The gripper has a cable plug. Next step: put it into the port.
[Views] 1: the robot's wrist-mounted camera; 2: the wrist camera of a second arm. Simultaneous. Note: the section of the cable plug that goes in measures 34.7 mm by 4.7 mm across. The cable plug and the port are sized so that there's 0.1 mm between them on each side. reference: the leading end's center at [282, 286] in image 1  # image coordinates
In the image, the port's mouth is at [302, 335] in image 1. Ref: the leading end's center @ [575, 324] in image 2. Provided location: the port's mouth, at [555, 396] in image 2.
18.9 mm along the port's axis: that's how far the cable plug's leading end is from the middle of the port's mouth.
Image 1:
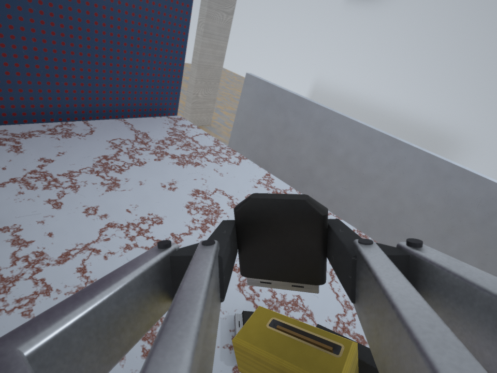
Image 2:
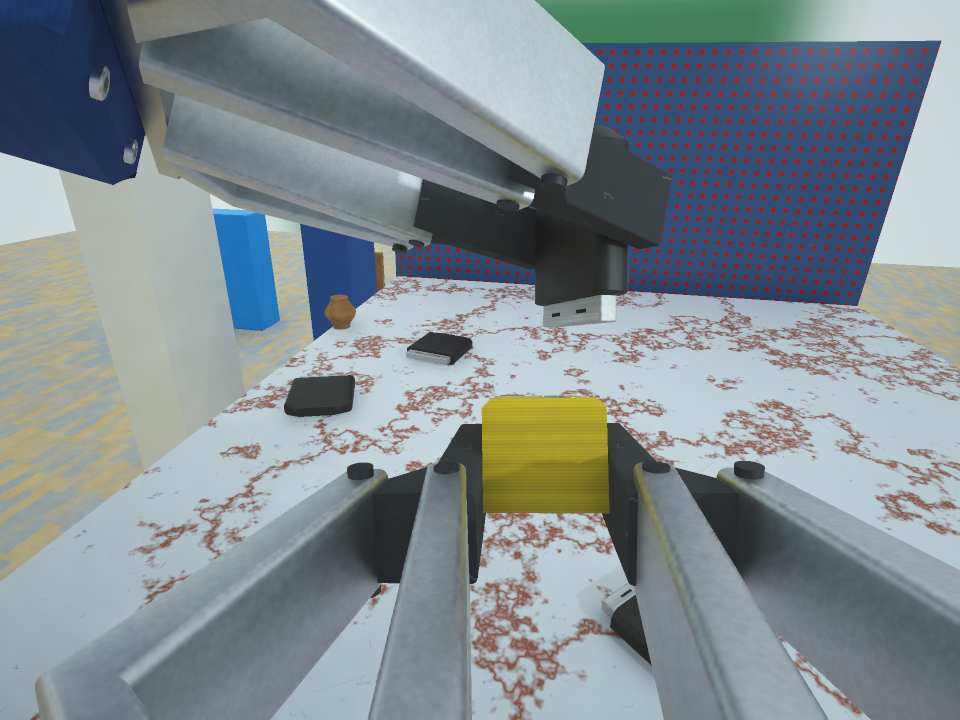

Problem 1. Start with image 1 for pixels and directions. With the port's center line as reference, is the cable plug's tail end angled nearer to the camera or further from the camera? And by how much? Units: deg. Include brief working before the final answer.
If it were straight, the cable plug would be seen about 51° from end-on
It's seen about 49° from end-on
Its tail end leans 51 - 49 = 2° nearer to the camera, so its leading end points further from the camera
Final answer: nearer, 2°
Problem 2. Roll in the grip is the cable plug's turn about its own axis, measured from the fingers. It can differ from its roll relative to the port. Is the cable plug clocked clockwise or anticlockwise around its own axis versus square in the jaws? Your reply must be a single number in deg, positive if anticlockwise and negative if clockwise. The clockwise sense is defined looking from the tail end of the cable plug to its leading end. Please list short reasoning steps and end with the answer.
Across its leading end, its midline runs from [248, 282] to [319, 290]
Square in the fingers, that would run from [247, 287] to [318, 285]
So it's rolled about 11° clockwise
Final answer: -11
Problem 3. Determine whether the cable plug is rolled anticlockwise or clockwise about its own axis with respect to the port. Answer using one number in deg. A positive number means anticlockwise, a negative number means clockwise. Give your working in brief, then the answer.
Across its leading end, its midline runs from [248, 282] to [319, 290]
Matched to the port, that would run from [252, 275] to [316, 299]
So it's rolled about 20° anticlockwise
Final answer: 20
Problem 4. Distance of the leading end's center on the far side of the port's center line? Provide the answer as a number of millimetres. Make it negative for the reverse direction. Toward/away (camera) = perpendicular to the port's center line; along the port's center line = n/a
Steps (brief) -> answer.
Image 1: leading end at [282, 286], port at [302, 335]
Image 2: leading end at [575, 324], port at [555, 396]
Let g be the gap along the axis, d the offset away from image 1's camera, and s the offset to the right in image 1
s ≈ -6.6 mm
In image 1 it looks 21.3 mm out along the axis: 0.67 g + 0.74 d + 0.03 s = 21.3
In image 2 it looks 19.1 mm out along the axis: 1.0 g + 0.01 d - 0.01 s = 19.1
Solving: g = 18.9 mm, d = 11.9 mm
Final answer: 11.9
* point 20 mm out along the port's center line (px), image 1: [298, 301]
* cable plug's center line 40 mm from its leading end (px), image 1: [279, 212]
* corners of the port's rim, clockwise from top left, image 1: [272, 318], [342, 346], [338, 355], [267, 325]
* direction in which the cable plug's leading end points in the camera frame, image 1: [0.08, 0.94, 0.34]
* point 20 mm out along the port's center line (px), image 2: [553, 315]
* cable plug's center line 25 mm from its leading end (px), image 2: [576, 230]
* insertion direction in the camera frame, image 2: [0.01, 1.00, -0.06]
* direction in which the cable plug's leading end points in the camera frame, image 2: [-0.01, 1.00, 0.02]
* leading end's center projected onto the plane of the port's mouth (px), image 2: [577, 395]
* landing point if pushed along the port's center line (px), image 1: [286, 316]
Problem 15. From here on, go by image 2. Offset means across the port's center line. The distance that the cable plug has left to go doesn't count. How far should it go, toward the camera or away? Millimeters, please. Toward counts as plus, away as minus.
+12.4 mm
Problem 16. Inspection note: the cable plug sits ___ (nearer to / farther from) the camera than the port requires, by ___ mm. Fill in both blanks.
Farther from, 12.4 mm
